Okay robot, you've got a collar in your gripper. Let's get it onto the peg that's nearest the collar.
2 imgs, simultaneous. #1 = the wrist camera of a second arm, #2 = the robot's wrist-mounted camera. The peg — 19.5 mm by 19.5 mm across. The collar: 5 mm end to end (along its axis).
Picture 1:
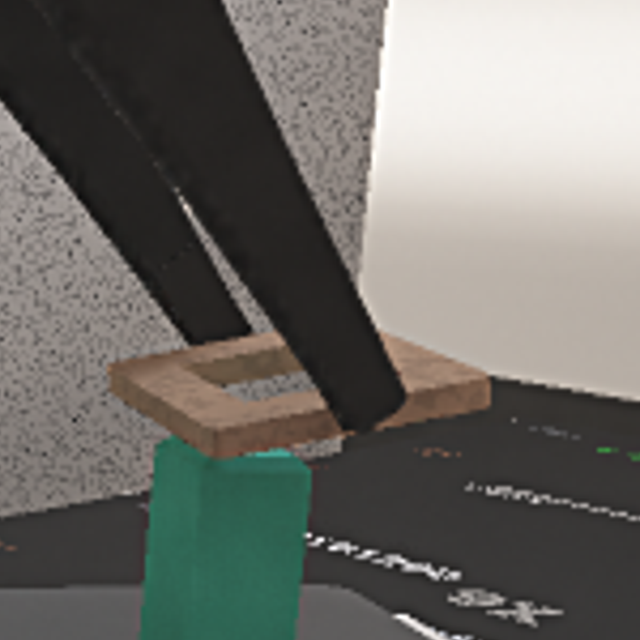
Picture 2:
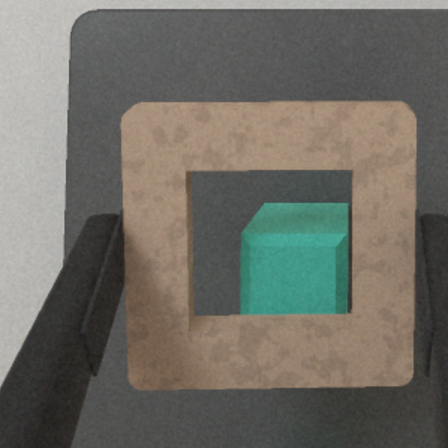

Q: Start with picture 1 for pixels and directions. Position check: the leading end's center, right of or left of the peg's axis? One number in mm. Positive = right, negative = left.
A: 8.2
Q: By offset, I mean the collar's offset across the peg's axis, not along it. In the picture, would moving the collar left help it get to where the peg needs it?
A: Yes
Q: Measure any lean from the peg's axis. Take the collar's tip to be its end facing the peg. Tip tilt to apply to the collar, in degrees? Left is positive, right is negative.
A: +9°
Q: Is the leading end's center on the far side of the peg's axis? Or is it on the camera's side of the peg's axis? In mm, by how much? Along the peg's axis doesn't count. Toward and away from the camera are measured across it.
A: Far side, 7.3 mm
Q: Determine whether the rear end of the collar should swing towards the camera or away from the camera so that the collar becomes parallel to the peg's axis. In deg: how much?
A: Away, 7 deg
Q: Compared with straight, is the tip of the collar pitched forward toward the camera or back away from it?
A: The tip is pitched back away from the camera.
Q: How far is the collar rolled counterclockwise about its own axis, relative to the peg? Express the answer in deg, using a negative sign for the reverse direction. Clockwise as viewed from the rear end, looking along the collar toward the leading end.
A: 0
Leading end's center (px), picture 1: [287, 398]
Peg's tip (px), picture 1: [232, 445]
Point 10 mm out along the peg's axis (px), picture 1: [238, 388]
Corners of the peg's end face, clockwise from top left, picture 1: [171, 435], [255, 435], [296, 456], [208, 456]
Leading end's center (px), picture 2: [272, 238]
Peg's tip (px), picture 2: [292, 290]
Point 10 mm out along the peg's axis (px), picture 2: [288, 306]
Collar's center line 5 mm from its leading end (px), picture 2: [270, 250]
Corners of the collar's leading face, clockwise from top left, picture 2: [128, 102], [412, 100], [409, 368], [136, 372]
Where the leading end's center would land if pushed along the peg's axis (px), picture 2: [276, 230]
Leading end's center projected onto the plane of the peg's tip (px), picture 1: [283, 442]
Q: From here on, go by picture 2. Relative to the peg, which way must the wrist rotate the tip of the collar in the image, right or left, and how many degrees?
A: Right, 2 degrees
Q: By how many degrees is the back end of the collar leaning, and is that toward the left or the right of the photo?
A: 2°, toward the right.
